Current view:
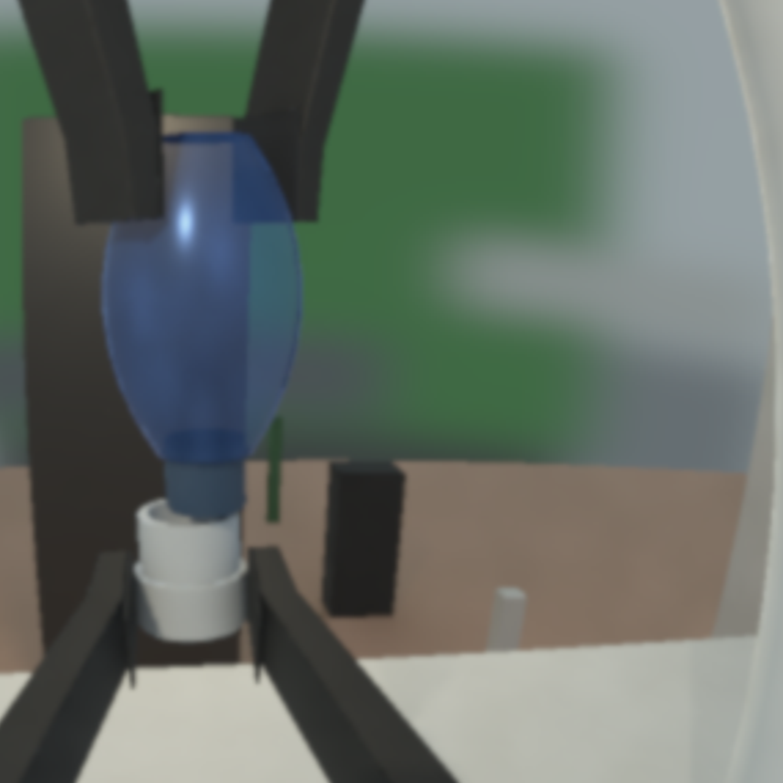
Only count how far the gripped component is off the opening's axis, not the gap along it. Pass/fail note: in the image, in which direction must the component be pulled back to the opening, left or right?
Left

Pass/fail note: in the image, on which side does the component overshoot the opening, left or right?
Right

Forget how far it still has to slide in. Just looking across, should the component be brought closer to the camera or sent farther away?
farther away

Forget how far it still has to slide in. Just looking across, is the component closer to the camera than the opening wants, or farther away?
closer

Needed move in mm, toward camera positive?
-5.0 mm
